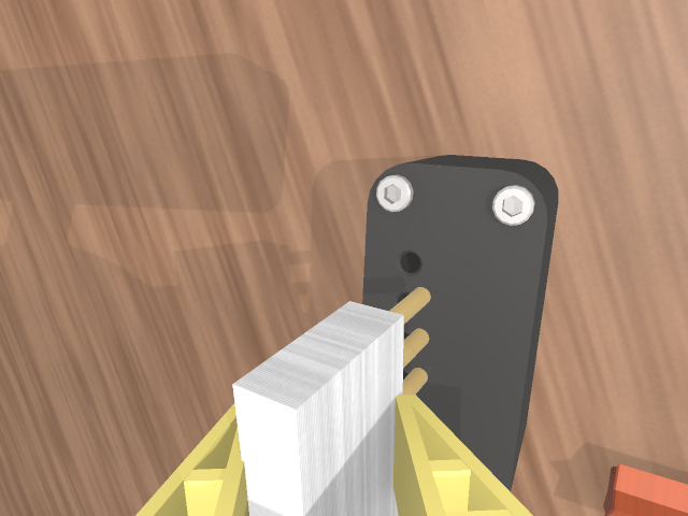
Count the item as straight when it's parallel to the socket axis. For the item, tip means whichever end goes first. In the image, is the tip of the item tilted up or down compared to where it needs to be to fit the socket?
up
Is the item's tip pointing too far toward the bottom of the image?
No
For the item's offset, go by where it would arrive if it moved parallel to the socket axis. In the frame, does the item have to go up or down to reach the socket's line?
It has to go up in the frame.
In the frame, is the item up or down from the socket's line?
It's down from the line in the frame.
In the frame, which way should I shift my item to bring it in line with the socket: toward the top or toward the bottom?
top
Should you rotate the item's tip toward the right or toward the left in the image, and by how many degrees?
Toward the left, 8°
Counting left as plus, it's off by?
-5 mm
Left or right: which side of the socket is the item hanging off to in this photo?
right
